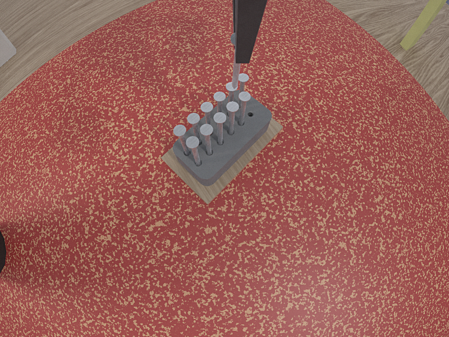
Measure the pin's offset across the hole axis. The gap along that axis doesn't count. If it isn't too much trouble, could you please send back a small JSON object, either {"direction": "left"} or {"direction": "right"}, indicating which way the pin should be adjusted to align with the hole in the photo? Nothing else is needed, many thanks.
{"direction": "right"}
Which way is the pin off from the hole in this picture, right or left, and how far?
Left, 16 mm
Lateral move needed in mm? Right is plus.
16 mm
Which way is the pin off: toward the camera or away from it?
Toward the camera, 12 mm.
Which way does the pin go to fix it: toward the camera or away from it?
Away from the camera, 12 mm.
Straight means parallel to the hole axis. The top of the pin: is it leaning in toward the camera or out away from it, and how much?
In toward the camera, 14 degrees
